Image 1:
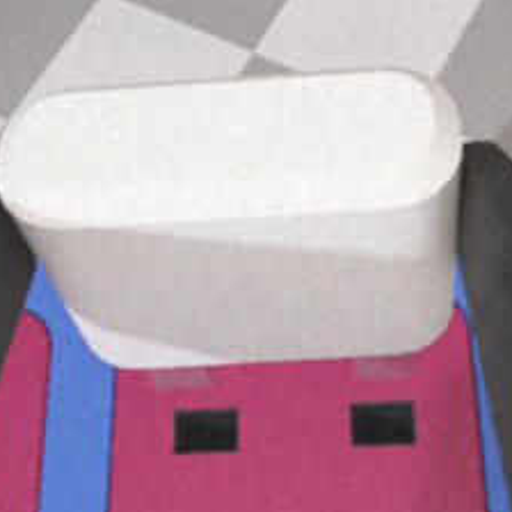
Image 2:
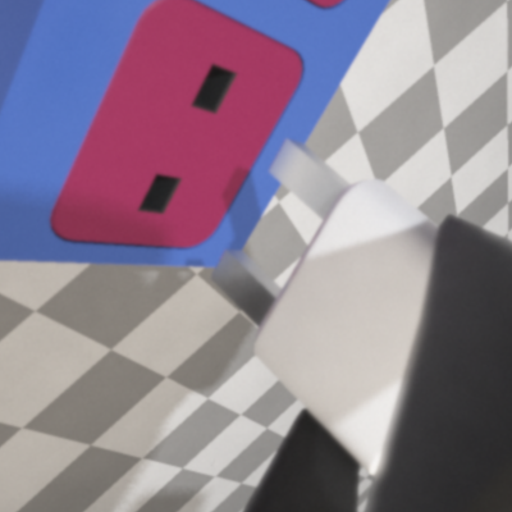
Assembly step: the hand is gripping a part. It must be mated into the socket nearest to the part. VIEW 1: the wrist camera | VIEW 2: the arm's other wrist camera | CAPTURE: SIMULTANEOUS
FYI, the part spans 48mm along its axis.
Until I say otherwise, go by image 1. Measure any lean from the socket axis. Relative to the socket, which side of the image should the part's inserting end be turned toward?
Left
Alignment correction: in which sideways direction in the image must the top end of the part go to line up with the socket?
Right
